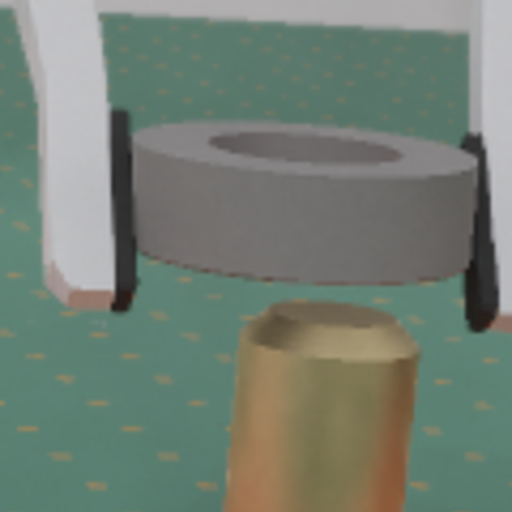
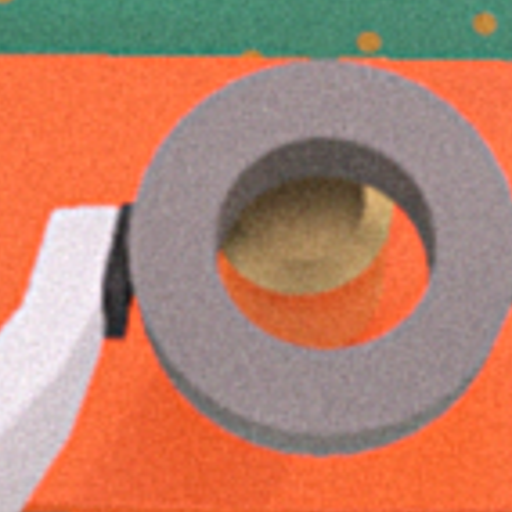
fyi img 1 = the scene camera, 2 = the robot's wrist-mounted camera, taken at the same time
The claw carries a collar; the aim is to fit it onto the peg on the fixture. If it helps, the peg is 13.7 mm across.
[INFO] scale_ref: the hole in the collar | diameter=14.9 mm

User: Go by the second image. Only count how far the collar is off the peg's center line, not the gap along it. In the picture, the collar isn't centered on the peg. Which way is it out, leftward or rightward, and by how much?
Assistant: Rightward, 2 mm
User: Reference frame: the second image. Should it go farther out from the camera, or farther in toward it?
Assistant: Farther out from the camera, 7 mm.
